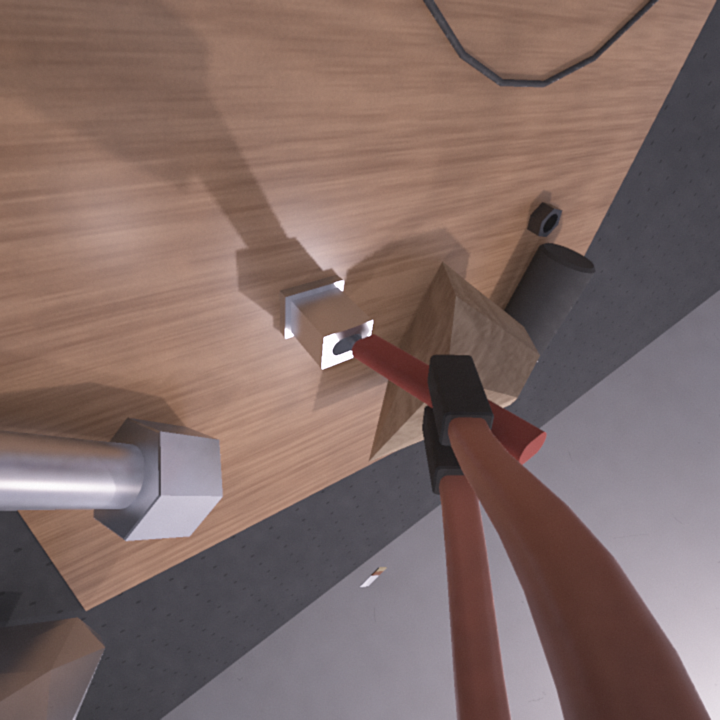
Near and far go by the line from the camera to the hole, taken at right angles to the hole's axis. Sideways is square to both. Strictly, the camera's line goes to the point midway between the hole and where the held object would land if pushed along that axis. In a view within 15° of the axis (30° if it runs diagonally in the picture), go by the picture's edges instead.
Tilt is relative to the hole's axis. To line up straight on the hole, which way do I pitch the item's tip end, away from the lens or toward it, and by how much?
Toward the lens, 6°
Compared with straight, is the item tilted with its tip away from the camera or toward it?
It's tilted with its tip away from the camera.
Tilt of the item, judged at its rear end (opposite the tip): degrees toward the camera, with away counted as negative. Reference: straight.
6°
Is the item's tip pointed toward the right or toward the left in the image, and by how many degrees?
Toward the left, 11°
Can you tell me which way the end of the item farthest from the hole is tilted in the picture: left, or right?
Right
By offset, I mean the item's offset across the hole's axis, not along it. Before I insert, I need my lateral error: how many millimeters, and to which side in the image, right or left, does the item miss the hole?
3.8 mm, right
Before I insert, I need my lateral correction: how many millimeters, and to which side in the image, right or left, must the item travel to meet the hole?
3.8 mm, left
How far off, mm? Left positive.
-3.8 mm
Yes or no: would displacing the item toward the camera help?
Yes
